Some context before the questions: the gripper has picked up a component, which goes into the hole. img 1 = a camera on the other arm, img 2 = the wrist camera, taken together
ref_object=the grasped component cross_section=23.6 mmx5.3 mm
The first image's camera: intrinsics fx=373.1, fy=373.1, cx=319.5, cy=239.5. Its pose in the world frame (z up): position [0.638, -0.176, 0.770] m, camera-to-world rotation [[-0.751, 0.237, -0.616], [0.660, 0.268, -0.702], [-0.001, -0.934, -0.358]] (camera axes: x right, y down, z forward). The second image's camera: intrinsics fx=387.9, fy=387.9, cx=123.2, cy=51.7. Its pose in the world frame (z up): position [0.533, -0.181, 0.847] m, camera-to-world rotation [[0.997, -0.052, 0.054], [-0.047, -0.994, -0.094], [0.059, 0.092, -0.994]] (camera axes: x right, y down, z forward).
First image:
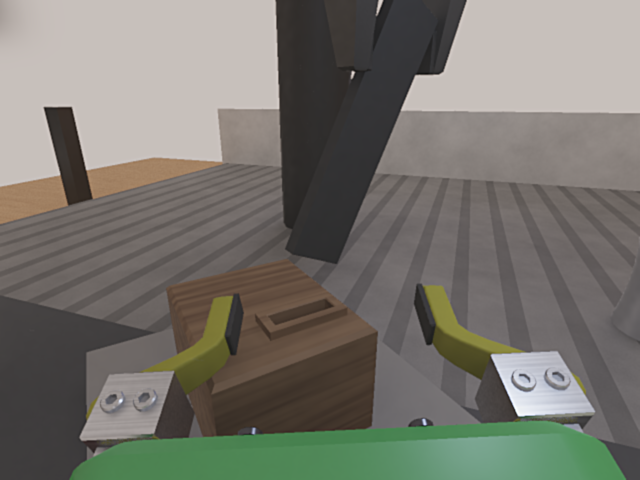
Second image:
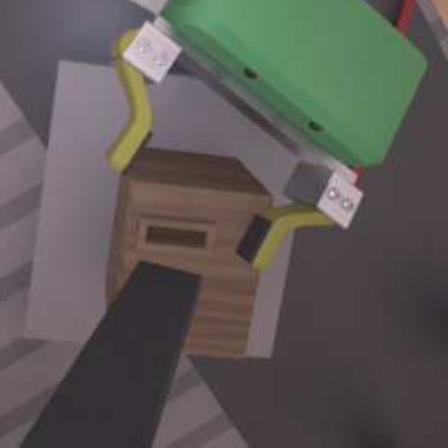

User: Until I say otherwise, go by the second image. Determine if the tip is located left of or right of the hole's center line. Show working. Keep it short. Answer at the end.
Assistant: Tip at (169, 273), hole at (176, 237)
Gap along the axis ≈ 20.4 mm
Pushed straight in, it lands at (161, 242)
Its miss has a component of 15.7 px left
Scale that way ≈ 2.37 px/mm
Offset = 15.7 / 2.37 = 6.6 mm
So: left
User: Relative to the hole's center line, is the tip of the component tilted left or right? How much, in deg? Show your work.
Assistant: Tip at (169, 273)
50 mm back along its center line: (118, 382)
If it were straight, that would be at (206, 409)
The difference has a component of 78.5 px left
At about 4.08 px/mm, that's 78.5 / 4.08 = 19.2 mm
Its back end leans asin(19.2 / 50) = 23° that way, so its tip points right
So: 23° right
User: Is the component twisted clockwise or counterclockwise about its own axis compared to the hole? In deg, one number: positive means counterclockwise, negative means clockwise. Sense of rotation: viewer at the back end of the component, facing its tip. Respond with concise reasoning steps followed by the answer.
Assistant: Across its tip, its midline runs from (139, 266) to (201, 281)
Matched to the hole, that would run from (140, 262) to (201, 285)
So it's rolled about 7° counterclockwise
So: 7
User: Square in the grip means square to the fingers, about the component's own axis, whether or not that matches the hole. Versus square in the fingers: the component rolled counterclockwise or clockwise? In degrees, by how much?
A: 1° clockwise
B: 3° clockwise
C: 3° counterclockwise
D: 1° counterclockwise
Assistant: B
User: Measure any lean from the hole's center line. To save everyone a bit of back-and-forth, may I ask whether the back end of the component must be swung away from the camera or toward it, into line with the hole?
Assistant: Away
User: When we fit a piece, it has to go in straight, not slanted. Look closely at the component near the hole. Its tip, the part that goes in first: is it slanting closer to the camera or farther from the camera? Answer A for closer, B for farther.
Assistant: B
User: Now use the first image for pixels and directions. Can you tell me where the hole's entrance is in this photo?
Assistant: (301, 310)
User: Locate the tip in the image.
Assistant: (311, 257)
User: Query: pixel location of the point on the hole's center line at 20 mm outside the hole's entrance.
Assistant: (300, 263)
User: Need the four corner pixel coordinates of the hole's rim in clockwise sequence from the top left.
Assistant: (267, 314), (325, 297), (334, 305), (275, 324)
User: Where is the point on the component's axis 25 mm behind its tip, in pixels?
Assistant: (336, 196)
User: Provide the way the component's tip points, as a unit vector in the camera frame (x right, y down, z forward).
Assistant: [-0.37, 0.92, 0.13]
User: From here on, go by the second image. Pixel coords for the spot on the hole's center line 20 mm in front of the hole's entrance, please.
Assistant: (186, 268)
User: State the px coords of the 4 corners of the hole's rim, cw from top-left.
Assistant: (147, 226), (207, 232), (204, 249), (145, 243)
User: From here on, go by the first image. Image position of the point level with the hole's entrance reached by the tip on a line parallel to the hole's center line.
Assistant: (312, 303)
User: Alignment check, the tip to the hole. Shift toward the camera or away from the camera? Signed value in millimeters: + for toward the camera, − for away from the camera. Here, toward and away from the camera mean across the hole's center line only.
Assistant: 5.1
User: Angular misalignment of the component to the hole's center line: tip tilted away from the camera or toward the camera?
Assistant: toward
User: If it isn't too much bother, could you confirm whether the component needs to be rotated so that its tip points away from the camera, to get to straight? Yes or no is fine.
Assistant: Yes
